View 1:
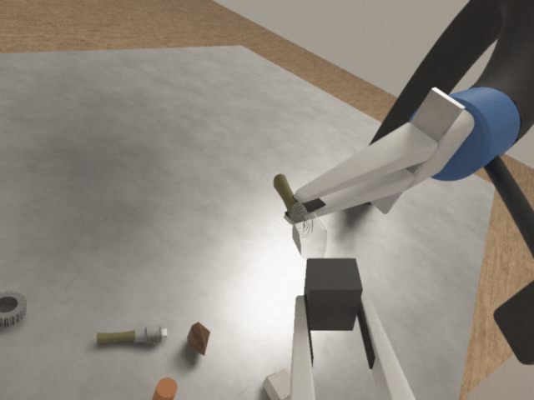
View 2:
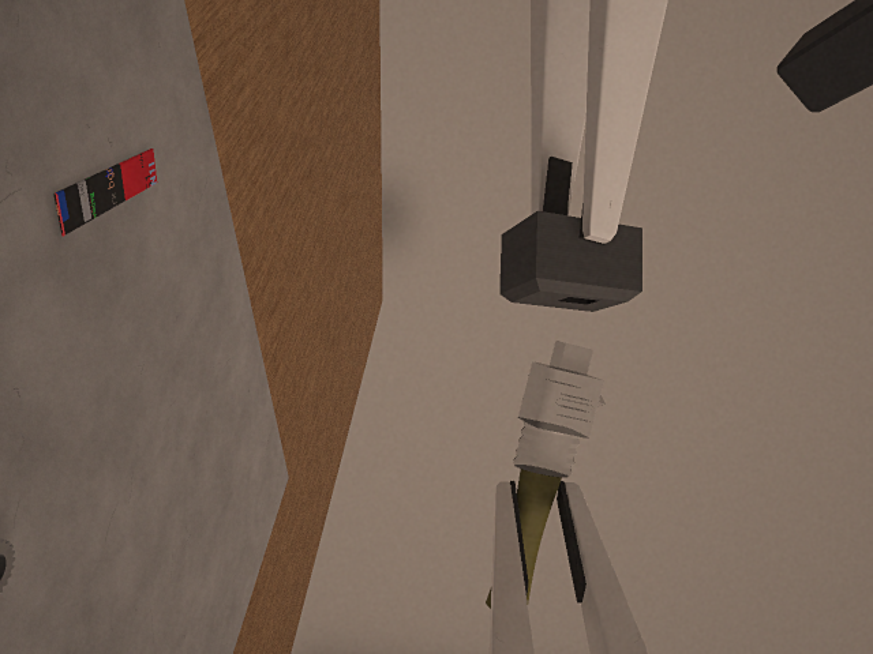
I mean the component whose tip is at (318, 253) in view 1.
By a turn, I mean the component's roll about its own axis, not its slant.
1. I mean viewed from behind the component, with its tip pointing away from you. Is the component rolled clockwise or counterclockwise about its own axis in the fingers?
clockwise
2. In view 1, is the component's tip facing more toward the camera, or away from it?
toward
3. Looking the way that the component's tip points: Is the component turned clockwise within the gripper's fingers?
yes
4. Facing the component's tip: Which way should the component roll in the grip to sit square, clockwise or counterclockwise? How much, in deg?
clockwise, 17°
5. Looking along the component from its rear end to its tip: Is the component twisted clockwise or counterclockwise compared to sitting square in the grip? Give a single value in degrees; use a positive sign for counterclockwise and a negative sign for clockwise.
-17
